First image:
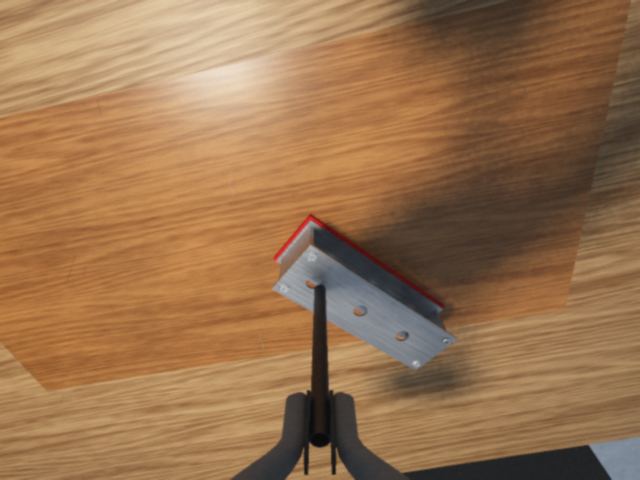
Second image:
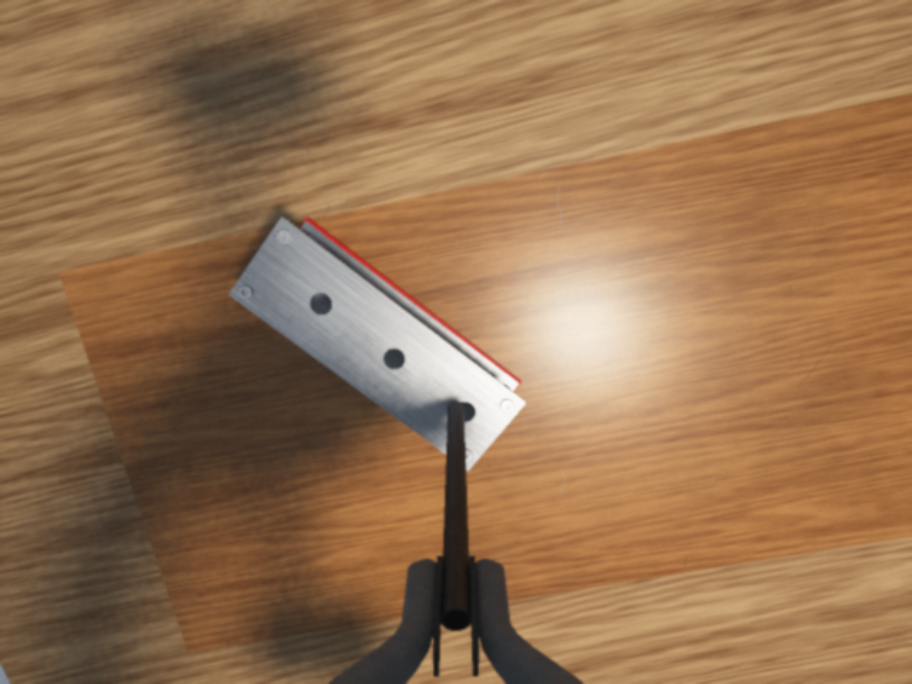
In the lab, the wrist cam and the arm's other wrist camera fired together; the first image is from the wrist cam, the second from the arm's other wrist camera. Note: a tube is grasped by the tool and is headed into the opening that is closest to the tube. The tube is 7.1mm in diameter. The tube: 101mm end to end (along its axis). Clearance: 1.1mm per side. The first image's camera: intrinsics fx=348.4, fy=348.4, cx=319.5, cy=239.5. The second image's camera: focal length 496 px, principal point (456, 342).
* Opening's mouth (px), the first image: (313, 282)
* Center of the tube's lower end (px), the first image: (320, 289)
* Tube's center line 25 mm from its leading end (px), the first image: (320, 312)
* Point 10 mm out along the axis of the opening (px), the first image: (313, 293)
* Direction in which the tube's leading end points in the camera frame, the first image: [0.00, -0.35, 0.94]
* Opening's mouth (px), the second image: (465, 411)
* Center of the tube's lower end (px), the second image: (455, 408)
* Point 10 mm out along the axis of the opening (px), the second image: (464, 419)
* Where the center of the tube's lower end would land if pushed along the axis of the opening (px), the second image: (456, 405)
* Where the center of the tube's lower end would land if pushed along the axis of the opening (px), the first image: (319, 286)
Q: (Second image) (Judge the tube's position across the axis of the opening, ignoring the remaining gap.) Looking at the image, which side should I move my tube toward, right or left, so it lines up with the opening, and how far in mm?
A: Right, 3.9 mm
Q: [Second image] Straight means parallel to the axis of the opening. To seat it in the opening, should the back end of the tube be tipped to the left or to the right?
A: left
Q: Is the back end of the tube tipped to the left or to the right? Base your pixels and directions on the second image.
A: right
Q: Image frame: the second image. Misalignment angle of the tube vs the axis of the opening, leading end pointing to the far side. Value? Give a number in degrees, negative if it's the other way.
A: -10
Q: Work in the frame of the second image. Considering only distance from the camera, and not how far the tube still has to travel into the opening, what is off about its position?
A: It is too close to the camera
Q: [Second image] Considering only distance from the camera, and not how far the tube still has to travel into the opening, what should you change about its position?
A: Move it farther from the camera
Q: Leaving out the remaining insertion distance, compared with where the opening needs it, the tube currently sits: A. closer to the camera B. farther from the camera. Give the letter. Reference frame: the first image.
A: B
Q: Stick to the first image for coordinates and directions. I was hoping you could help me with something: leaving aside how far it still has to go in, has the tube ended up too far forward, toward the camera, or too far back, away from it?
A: back
